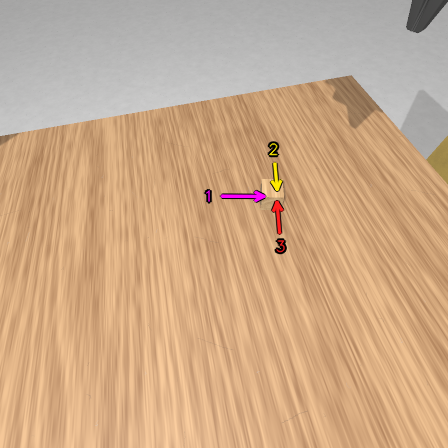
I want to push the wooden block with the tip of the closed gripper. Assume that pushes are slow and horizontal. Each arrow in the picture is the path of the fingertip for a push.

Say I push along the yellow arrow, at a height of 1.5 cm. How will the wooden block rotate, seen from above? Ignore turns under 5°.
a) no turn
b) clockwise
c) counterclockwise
b
